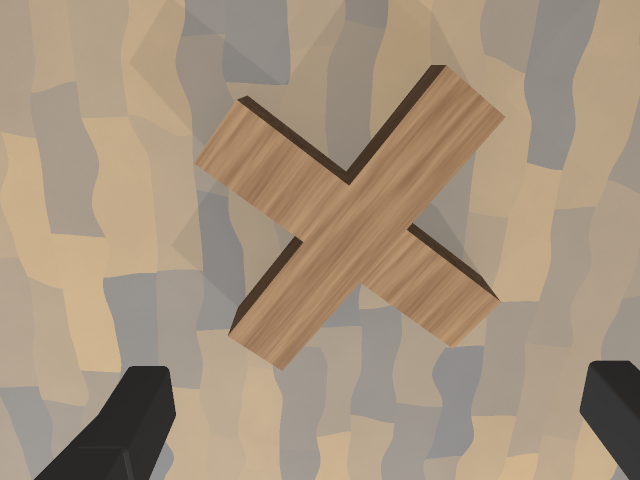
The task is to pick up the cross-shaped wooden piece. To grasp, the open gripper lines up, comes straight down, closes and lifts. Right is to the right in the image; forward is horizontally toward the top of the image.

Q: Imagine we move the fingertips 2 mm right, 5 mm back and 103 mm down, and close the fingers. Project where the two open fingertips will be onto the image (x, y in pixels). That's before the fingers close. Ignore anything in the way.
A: [253, 243] and [460, 240]

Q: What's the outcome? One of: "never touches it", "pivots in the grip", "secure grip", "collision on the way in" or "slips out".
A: secure grip

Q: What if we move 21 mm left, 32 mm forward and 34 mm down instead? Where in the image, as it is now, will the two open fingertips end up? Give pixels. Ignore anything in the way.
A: [118, 202] and [456, 196]

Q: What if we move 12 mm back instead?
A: [179, 437] and [571, 434]

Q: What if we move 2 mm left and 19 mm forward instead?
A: [151, 312] and [588, 306]

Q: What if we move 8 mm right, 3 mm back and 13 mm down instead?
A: [222, 366] and [585, 361]

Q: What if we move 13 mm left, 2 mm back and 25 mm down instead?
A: [151, 337] and [480, 333]
